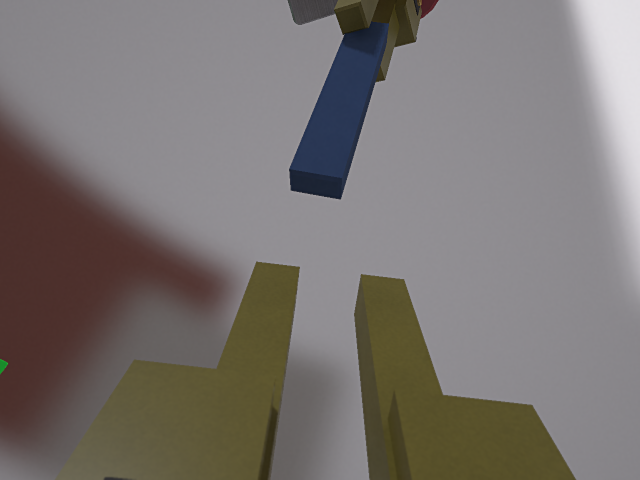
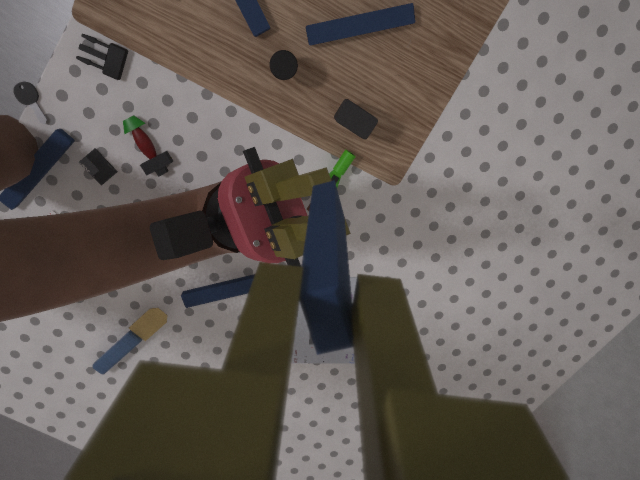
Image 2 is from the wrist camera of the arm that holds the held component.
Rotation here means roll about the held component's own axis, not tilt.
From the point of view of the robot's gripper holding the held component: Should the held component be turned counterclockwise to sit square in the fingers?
no

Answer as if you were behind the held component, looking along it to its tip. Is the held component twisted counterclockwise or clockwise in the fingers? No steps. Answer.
counterclockwise

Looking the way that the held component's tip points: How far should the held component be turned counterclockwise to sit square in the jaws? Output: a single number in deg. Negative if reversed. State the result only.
-22

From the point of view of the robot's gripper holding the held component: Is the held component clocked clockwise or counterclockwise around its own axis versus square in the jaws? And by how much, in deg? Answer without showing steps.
counterclockwise, 22°
